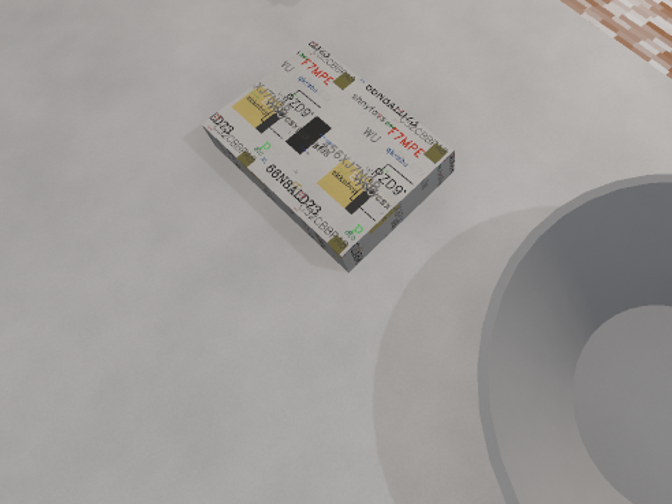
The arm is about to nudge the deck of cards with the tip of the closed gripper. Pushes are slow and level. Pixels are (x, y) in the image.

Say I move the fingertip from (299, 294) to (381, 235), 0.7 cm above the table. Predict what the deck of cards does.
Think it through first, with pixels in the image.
In the image, it goes mostly right.
The center of mass is at (329, 147).
The push's line passes below the center of mass.
Pushing right, below the center of mass, turns it counterclockwise.
Answer: It slides, and turns counterclockwise by about 20° (seen from above).
